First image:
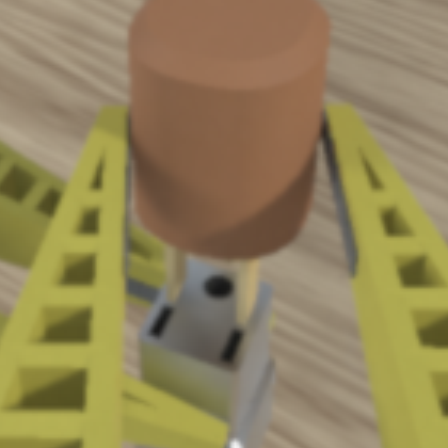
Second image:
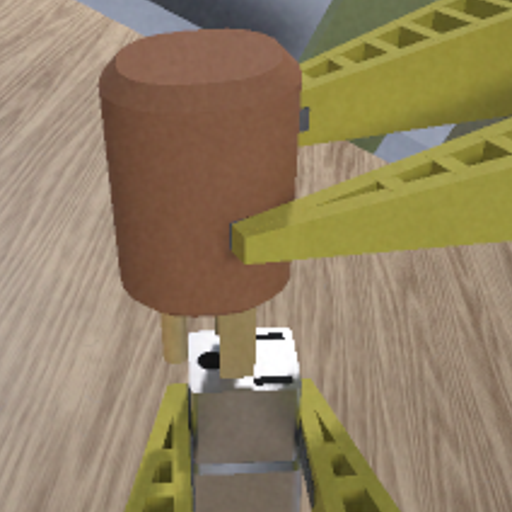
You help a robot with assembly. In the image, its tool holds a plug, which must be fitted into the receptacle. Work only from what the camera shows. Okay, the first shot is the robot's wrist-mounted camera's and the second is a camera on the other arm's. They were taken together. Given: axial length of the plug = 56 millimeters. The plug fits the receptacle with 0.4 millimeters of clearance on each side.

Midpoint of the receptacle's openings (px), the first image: (207, 311)
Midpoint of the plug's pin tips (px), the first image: (220, 279)
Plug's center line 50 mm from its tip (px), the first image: (228, 47)
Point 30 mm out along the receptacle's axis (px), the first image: (209, 181)
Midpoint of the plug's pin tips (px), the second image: (207, 356)
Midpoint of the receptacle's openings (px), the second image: (242, 359)
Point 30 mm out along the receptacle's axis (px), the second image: (243, 220)
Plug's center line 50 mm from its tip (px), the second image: (199, 98)
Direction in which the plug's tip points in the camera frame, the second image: [0.07, 0.78, 0.62]
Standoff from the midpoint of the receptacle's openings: 1 mm
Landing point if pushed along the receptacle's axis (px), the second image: (207, 360)
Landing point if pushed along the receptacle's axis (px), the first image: (220, 283)
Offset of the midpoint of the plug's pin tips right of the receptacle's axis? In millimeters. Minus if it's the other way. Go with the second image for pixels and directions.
-7
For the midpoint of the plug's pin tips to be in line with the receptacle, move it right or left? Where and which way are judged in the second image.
Right
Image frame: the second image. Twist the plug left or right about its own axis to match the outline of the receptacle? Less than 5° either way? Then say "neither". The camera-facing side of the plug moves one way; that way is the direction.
neither
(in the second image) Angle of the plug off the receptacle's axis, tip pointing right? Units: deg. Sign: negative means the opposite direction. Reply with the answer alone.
0
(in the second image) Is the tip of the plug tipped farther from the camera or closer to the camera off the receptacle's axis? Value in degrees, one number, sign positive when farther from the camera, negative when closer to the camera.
0
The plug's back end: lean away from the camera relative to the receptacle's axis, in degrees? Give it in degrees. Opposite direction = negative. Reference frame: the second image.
0
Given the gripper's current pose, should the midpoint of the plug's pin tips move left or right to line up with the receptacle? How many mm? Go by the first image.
Left, 2 mm
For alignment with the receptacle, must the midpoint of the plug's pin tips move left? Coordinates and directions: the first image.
Yes
